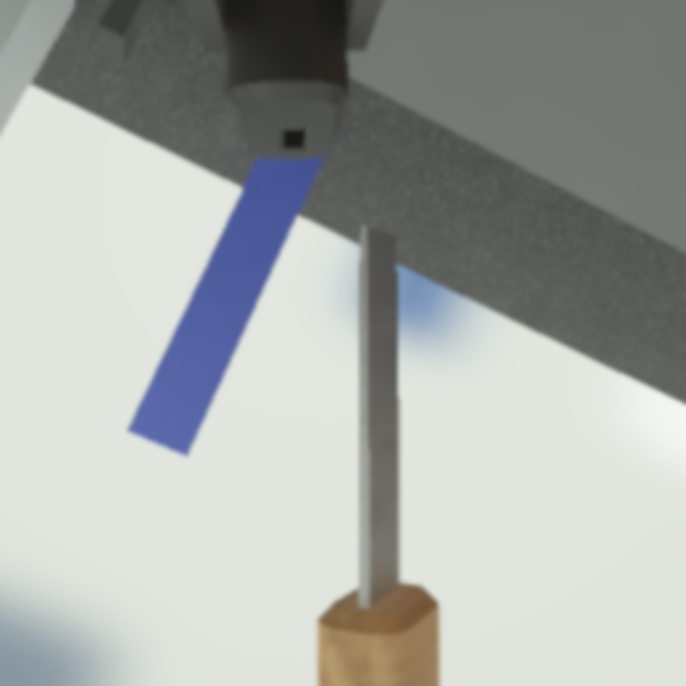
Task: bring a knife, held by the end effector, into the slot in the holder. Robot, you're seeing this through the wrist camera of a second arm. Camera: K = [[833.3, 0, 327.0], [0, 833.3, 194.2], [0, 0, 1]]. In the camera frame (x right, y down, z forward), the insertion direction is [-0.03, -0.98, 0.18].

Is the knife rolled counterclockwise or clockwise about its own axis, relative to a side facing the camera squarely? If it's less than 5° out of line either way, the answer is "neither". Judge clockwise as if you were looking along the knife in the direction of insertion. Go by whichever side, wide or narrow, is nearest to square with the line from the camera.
Counterclockwise
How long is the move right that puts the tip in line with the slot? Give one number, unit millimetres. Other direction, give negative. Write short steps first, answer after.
Tip at (379, 231), slot at (293, 141)
Gap along the axis ≈ 16.0 mm
Pushed straight in, it lands at (375, 135)
Its miss has a component of 81.4 px right
Scale that way ≈ 5.96 px/mm
Offset = 81.4 / 5.96 = 13.7 mm
Answer: -13.7
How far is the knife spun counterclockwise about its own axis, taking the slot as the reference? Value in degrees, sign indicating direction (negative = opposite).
28
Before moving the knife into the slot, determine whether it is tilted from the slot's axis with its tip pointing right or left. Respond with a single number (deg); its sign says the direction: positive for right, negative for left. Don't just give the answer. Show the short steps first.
Tip at (379, 231)
50 mm back along its center line: (380, 557)
If it were straight, that would be at (392, 556)
The difference has a component of 12.3 px left
At about 6.57 px/mm, that's 12.3 / 6.57 = 1.9 mm
Its back end leans asin(1.9 / 50) = 2° that way, so its tip points right
Answer: 2
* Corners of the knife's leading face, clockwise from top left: (361, 226), (366, 225), (395, 236), (390, 236)
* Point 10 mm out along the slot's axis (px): (295, 199)
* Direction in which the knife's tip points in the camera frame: [0.01, -0.98, 0.19]
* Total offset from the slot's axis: 13.8 mm
